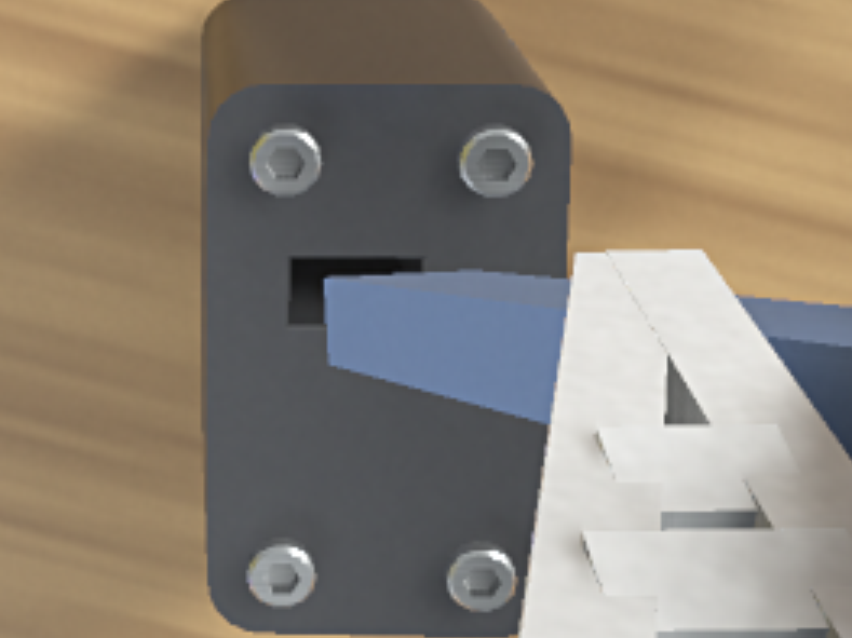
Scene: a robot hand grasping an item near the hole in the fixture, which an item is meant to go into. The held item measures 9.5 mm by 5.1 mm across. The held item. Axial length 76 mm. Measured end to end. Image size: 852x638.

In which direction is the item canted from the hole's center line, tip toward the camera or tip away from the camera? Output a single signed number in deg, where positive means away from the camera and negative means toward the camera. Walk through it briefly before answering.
Tip at (398, 316)
30 mm back along its center line: (640, 358)
If it were straight, that would be at (480, 577)
The difference has a component of 147.7 px toward the camera
At about 20.88 px/mm, that's 147.7 / 20.88 = 7.1 mm
Its rear end leans asin(7.1 / 30) = 14° that way, so its tip points away from the camera
Answer: +14
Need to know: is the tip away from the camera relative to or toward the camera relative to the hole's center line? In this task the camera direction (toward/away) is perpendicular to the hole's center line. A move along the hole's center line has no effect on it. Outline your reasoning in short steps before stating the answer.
Tip at (398, 316), hole at (356, 293)
Gap along the axis ≈ 23.6 mm
Pushed straight in, it lands at (359, 190)
Its miss has a component of 98.3 px toward the camera
Scale that way ≈ 13.06 px/mm
Offset = 98.3 / 13.06 = 7.5 mm
Answer: Toward
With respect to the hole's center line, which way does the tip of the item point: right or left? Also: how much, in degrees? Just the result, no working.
Left, 18°
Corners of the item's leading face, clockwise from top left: (331, 287), (461, 281), (465, 344), (334, 352)
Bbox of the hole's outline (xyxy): [289, 258, 423, 327]
